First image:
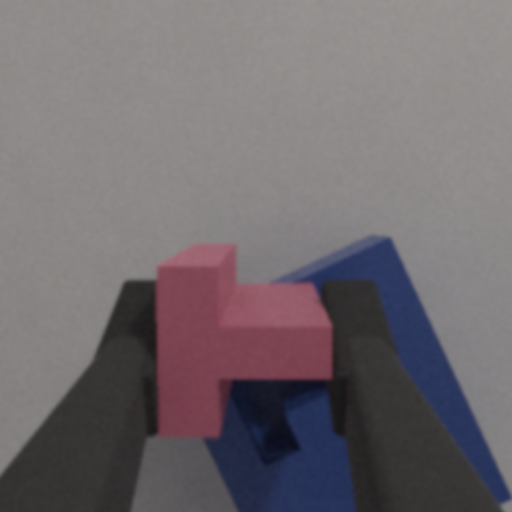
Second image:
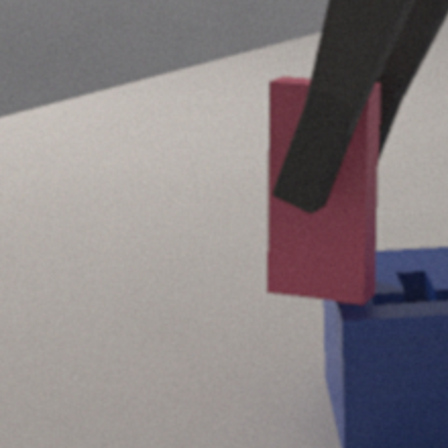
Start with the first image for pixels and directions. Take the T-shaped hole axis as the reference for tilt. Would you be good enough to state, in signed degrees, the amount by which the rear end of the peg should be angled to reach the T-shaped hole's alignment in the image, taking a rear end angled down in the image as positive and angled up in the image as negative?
-2°
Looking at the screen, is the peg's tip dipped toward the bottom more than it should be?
No
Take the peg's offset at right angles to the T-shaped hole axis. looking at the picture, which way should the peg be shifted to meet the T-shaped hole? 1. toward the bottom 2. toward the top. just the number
1
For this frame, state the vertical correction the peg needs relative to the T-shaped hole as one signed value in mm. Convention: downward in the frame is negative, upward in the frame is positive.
-19.4 mm
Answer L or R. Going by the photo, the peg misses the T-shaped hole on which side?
L
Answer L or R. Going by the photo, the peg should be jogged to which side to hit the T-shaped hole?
R
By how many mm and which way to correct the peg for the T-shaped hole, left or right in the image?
8.0 mm right
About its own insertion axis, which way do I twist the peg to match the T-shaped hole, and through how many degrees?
Counterclockwise, through 25 degrees.
